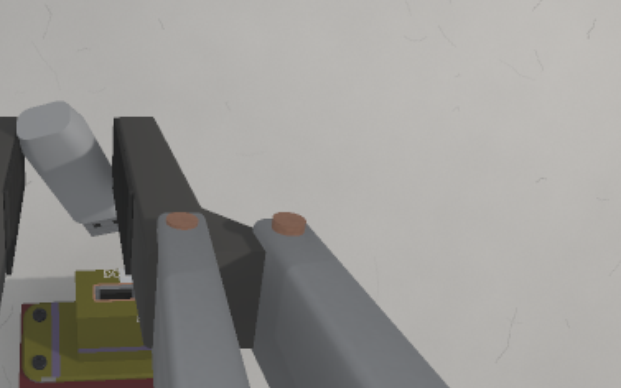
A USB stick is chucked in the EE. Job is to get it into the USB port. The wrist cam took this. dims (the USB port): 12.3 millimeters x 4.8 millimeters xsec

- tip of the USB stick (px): [112, 225]
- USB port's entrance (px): [116, 292]
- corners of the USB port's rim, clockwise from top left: [94, 285], [137, 284], [138, 298], [95, 300]
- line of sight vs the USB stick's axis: 31.3 degrees
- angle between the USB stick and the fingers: 57.8 degrees
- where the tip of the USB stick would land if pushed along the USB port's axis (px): [111, 283]
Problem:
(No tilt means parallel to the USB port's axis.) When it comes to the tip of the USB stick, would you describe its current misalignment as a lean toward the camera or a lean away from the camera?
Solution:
Away
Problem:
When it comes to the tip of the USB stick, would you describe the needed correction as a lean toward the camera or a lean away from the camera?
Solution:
Toward
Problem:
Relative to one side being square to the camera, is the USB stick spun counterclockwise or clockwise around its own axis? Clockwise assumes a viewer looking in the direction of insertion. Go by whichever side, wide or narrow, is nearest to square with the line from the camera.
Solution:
clockwise
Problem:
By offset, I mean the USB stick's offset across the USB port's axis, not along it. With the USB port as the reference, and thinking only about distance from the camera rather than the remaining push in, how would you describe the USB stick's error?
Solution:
Further from the camera than the target
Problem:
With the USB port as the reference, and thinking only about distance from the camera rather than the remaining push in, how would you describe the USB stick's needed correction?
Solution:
Closer to the camera
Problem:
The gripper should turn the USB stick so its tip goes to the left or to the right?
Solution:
So the tip goes to the left.
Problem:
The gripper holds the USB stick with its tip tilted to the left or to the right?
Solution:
The tip is tilted to the right.
